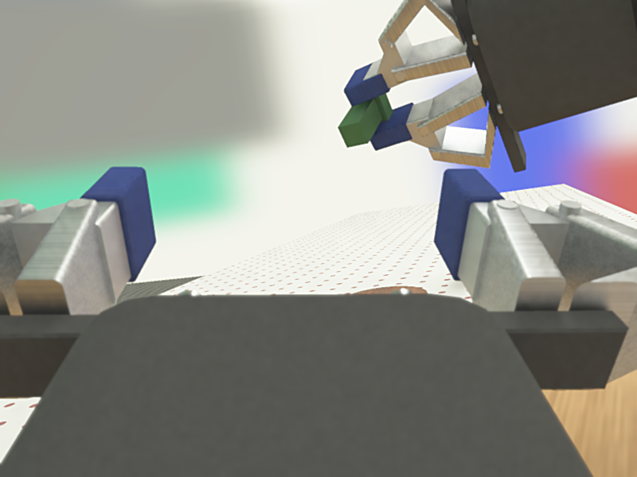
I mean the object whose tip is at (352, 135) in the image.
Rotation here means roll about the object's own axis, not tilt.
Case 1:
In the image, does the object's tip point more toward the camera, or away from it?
Toward
